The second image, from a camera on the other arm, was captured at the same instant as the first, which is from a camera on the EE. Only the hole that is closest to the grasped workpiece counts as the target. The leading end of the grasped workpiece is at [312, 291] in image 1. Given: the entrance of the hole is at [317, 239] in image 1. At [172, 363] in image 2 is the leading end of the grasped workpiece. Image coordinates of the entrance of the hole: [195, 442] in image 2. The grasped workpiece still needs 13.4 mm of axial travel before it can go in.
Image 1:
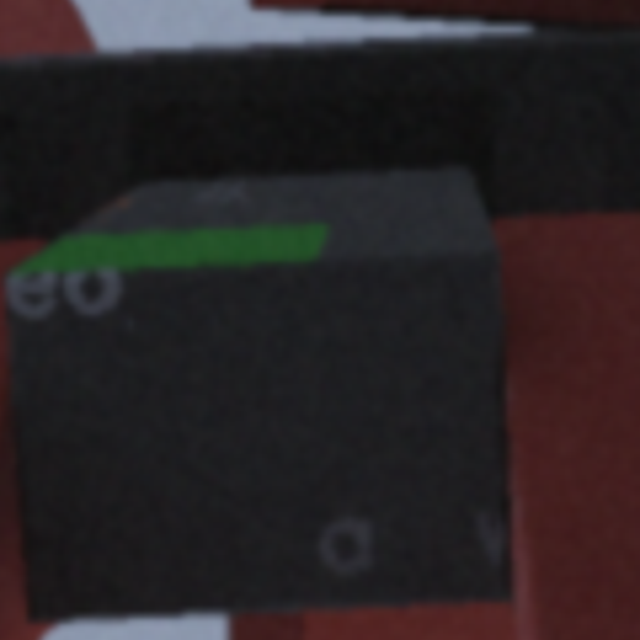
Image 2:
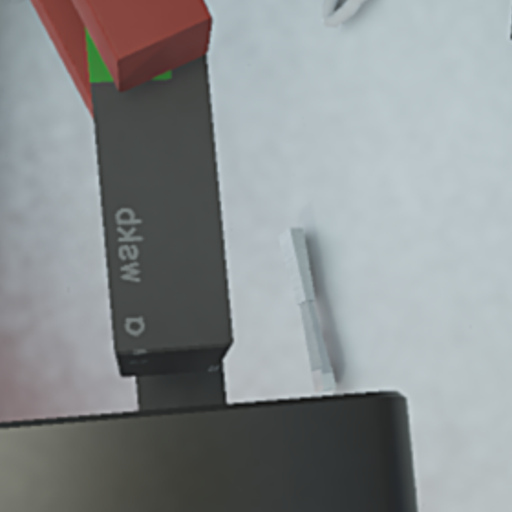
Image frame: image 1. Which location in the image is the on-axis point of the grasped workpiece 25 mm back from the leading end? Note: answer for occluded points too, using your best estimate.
[296, 339]
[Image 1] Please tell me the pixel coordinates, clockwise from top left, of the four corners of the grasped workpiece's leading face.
[151, 188], [463, 174], [472, 393], [164, 407]
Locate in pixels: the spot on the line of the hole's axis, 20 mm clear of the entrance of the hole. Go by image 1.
[306, 267]
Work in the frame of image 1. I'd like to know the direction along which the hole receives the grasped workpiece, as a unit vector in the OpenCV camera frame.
[-0.01, -0.11, 0.99]
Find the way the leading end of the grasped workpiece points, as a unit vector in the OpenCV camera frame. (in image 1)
[-0.01, -0.11, 0.99]
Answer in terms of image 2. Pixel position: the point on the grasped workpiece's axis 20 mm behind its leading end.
[161, 244]
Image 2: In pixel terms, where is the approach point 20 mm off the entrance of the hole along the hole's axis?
[184, 322]
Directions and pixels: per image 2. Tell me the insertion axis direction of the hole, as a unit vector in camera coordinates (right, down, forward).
[0.09, 1.00, -0.03]
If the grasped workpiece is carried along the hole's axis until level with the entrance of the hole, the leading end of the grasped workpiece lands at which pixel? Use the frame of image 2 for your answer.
[179, 444]
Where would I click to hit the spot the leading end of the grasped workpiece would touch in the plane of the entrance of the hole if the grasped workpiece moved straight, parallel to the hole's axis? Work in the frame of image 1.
[319, 271]
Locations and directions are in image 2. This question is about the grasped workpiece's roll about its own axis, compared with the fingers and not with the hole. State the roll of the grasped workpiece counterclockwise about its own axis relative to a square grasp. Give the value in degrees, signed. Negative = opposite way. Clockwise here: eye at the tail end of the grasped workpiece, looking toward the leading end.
0
